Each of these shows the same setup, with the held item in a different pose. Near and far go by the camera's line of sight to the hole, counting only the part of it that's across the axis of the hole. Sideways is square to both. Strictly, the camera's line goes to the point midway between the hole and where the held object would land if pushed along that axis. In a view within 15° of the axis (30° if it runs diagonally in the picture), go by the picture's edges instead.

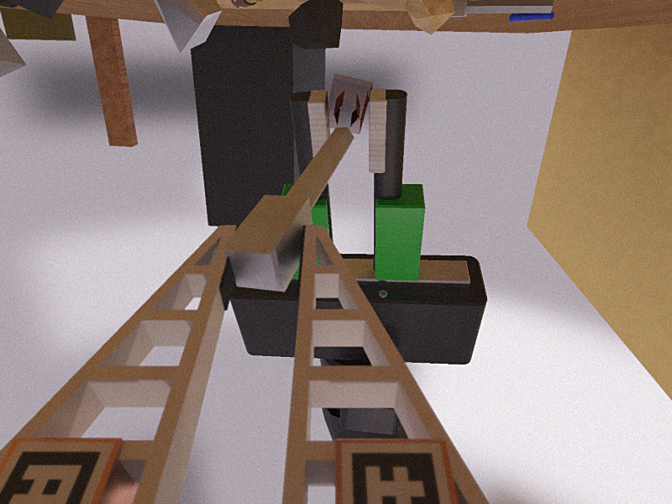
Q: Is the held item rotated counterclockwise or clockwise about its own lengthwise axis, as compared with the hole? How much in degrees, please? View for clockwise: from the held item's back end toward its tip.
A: Counterclockwise, 19 deg
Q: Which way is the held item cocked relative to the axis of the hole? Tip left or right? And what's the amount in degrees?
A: Right, 12 deg
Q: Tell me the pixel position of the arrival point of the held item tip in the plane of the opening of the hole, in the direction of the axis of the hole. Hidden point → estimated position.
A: (344, 124)

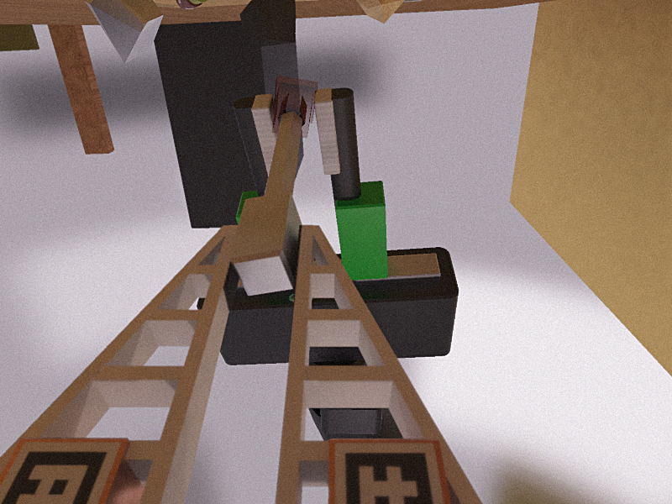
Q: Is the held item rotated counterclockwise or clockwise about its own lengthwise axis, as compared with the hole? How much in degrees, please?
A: Counterclockwise, 22 deg
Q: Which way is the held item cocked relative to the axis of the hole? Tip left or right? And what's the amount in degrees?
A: 0 deg
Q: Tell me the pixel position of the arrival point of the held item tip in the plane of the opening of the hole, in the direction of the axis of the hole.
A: (291, 120)

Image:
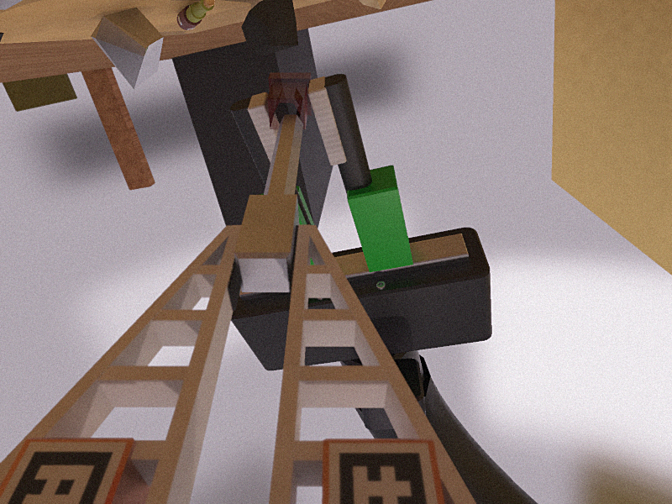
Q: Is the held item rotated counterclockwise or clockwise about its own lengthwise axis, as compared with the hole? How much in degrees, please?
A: Counterclockwise, 1 deg
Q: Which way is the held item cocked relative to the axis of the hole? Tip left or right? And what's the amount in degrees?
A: 0 deg
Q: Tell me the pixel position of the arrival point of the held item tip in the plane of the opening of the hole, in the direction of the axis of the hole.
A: (291, 121)

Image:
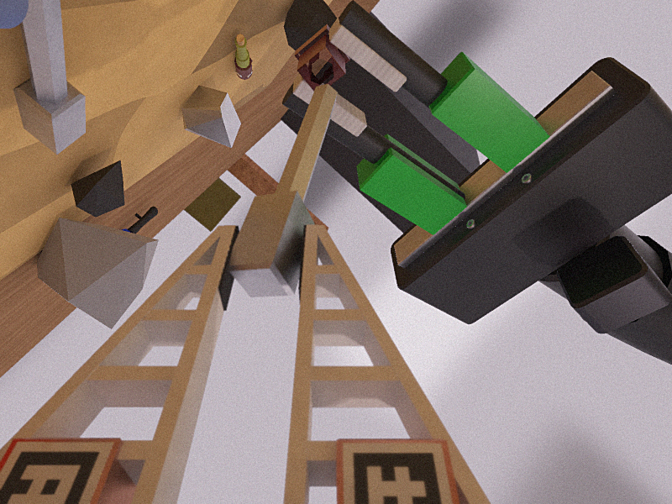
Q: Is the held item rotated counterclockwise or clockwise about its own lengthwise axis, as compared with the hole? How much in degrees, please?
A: Clockwise, 19 deg
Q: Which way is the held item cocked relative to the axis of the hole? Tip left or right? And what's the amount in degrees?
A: Right, 10 deg
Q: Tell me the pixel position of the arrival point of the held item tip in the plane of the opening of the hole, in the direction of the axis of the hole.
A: (326, 80)

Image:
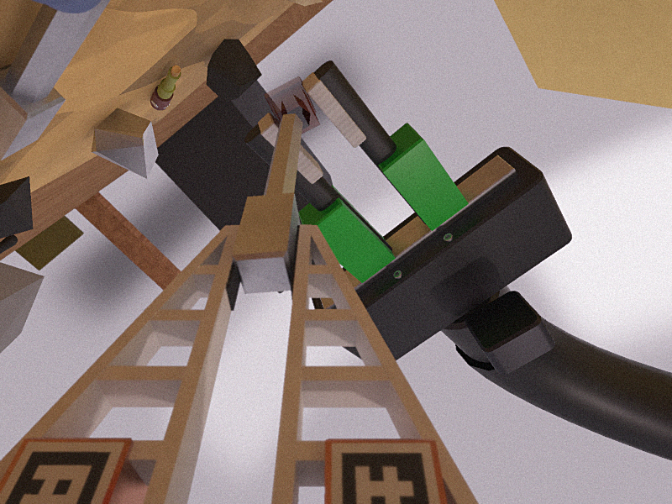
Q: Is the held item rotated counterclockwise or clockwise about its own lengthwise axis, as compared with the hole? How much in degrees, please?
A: Clockwise, 17 deg
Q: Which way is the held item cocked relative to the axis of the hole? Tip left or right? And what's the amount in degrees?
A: Right, 14 deg
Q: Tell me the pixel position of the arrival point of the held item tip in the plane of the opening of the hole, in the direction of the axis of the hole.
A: (288, 118)

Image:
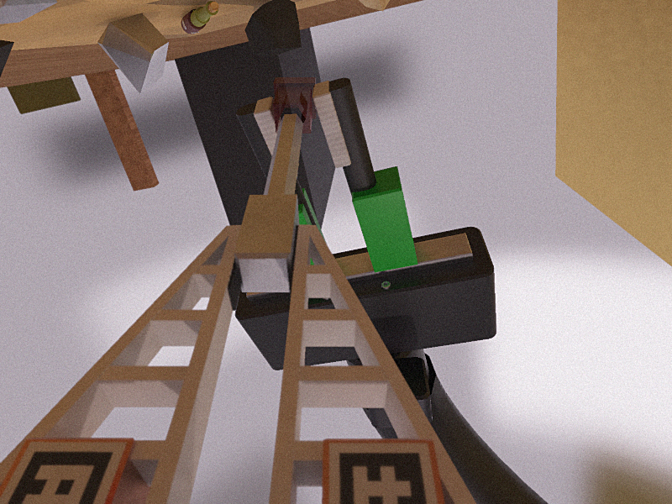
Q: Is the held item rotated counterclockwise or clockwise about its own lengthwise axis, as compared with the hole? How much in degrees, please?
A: 0 deg
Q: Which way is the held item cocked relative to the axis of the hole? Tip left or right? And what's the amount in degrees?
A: 0 deg
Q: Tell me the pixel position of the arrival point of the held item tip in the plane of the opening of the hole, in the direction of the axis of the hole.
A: (292, 119)

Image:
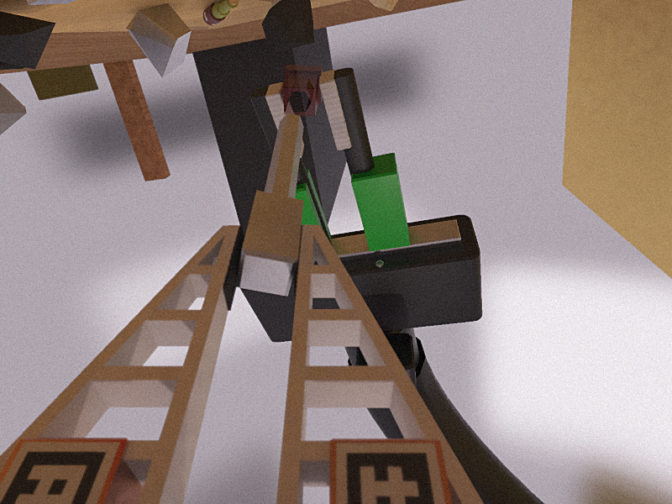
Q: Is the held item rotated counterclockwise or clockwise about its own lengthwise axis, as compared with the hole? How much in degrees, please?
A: Clockwise, 13 deg
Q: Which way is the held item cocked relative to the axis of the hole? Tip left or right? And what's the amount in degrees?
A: Left, 2 deg
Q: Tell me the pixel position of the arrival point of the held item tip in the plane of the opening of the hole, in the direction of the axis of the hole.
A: (299, 96)
